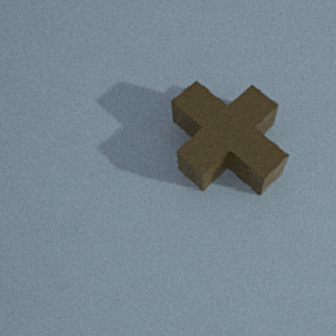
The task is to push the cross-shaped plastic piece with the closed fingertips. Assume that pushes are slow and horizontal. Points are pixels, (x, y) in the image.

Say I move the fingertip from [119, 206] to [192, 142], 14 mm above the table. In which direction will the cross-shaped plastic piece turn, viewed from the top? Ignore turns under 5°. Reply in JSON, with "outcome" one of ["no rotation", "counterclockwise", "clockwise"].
{"outcome": "clockwise"}
